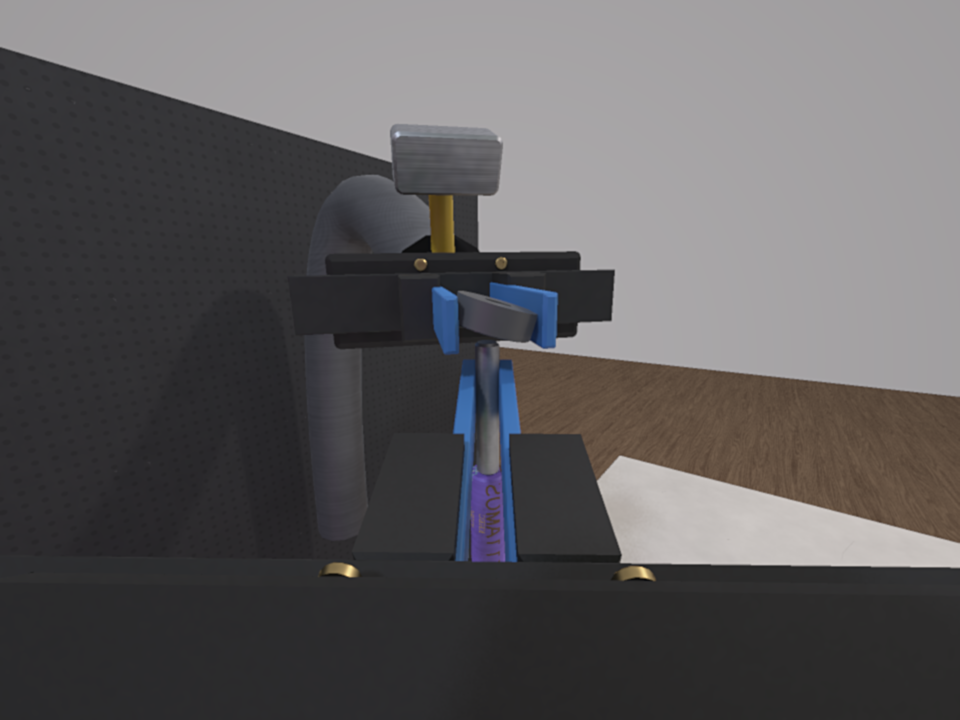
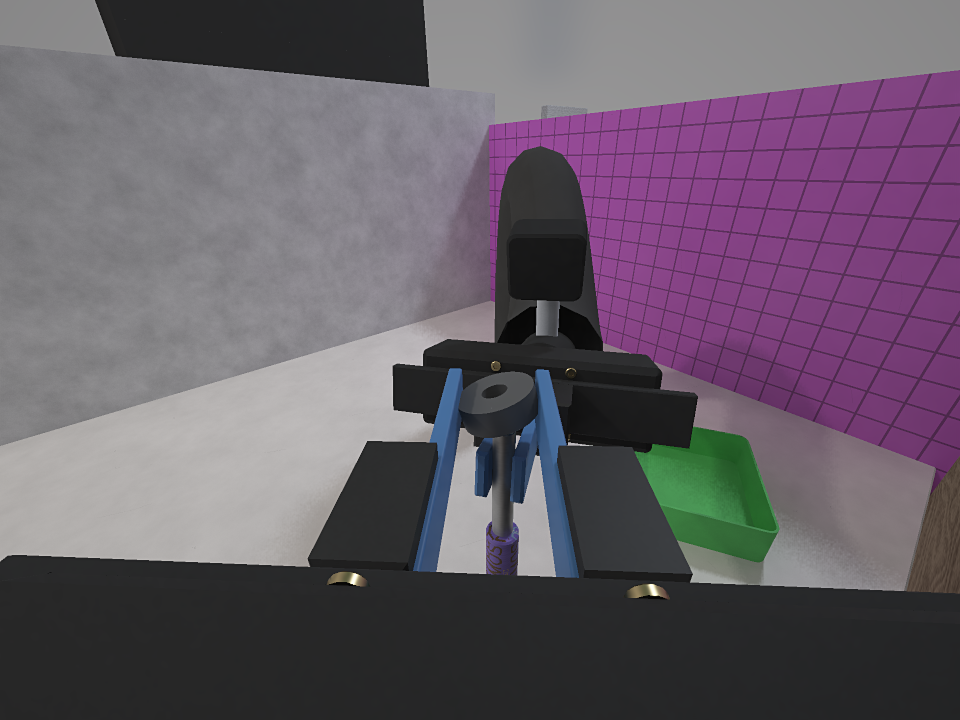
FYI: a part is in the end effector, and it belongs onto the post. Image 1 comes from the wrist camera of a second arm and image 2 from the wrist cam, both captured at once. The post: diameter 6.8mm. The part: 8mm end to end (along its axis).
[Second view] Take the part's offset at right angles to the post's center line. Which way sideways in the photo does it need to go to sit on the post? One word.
right
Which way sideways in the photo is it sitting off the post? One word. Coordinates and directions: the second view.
left
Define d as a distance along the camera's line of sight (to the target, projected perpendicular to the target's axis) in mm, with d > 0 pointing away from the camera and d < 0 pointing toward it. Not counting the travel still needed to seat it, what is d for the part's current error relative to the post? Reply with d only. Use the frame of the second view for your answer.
1
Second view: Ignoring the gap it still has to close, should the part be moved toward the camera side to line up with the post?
Yes
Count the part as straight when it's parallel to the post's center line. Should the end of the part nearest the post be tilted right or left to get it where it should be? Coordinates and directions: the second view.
left
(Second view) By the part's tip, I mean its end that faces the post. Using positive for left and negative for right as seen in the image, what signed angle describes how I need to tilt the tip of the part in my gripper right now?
16.4°
